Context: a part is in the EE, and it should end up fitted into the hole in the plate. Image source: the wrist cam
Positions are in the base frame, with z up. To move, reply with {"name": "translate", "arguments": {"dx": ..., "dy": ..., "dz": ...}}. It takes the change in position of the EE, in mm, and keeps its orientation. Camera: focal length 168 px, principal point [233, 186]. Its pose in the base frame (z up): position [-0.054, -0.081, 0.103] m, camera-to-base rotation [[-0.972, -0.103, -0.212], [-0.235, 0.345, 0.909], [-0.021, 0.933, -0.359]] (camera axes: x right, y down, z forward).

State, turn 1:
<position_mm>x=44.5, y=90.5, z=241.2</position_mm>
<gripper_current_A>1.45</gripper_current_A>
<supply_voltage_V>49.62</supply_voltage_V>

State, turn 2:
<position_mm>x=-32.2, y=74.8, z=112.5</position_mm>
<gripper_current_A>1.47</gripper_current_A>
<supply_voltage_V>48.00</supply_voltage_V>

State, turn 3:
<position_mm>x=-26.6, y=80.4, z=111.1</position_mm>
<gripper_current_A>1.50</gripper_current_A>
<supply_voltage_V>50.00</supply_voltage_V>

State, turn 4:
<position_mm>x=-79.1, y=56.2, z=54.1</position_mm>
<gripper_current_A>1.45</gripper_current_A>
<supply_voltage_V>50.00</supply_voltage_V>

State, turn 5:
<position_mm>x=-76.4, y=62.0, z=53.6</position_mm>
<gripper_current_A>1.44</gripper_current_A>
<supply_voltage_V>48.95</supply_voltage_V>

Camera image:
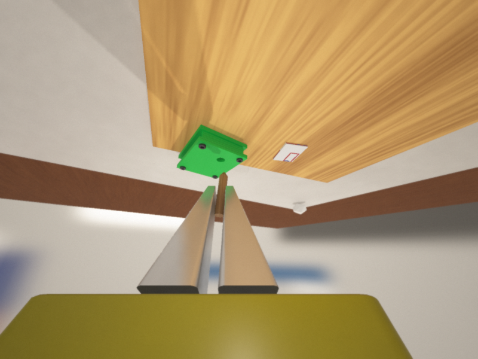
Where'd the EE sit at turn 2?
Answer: x=-32.2, y=74.8, z=112.5
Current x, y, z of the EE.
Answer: x=-76.4, y=62.0, z=53.6
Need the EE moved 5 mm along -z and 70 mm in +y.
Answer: {"name": "translate", "arguments": {"dx": 0.0, "dy": 70.0, "dz": -5.0}}
